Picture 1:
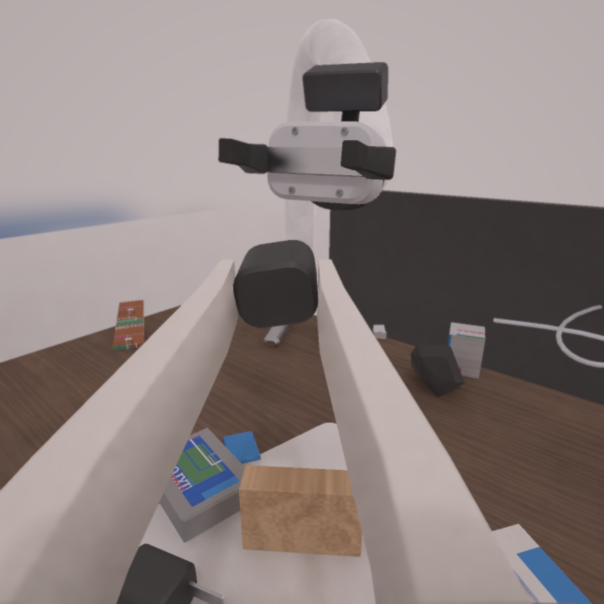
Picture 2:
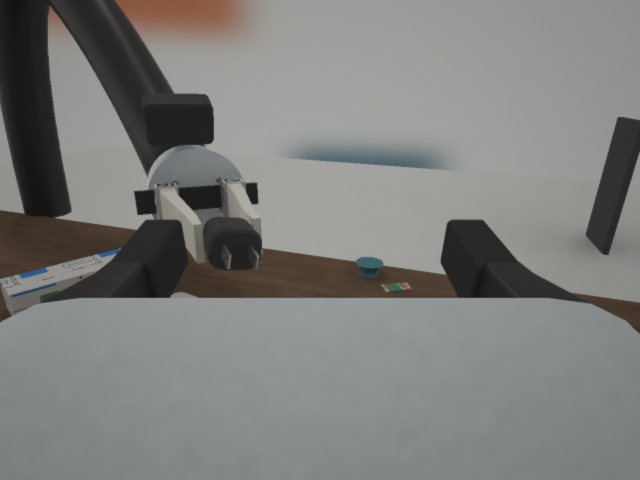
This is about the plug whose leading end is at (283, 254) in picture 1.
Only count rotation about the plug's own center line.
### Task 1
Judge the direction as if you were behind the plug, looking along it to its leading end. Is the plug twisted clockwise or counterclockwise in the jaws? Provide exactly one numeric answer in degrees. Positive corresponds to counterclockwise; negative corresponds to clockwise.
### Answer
9
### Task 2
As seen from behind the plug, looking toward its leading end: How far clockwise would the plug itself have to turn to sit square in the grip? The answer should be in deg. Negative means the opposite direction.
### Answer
9
